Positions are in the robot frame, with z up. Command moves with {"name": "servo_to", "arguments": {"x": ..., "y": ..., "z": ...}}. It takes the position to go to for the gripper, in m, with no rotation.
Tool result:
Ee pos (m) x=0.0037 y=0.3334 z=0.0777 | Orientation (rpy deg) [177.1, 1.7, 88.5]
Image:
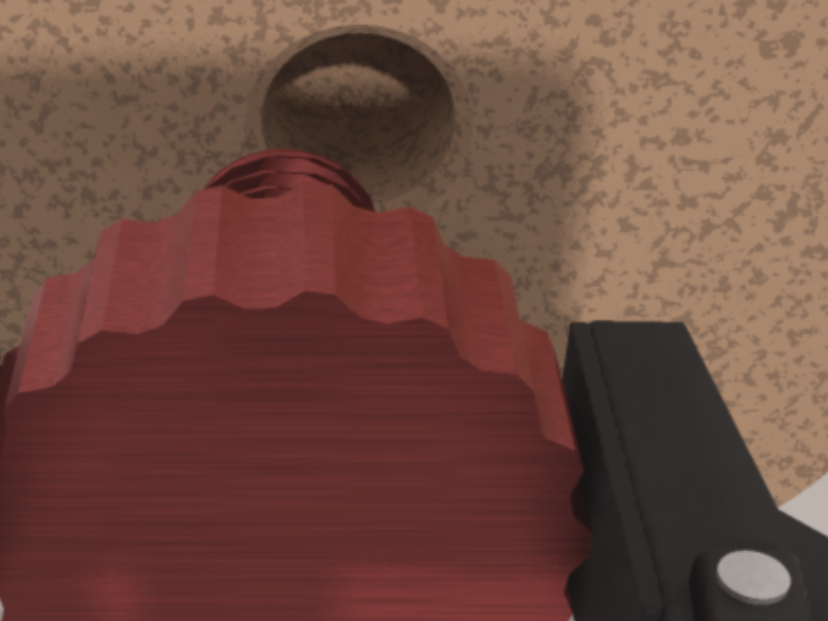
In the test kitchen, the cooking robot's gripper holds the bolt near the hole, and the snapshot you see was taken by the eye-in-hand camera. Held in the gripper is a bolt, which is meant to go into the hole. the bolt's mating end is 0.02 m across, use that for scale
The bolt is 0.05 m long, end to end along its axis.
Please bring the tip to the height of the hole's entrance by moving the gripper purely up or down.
{"name": "servo_to", "arguments": {"x": 0.0037, "y": 0.3334, "z": 0.0666}}
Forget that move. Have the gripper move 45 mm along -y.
{"name": "servo_to", "arguments": {"x": 0.0037, "y": 0.2884, "z": 0.0777}}
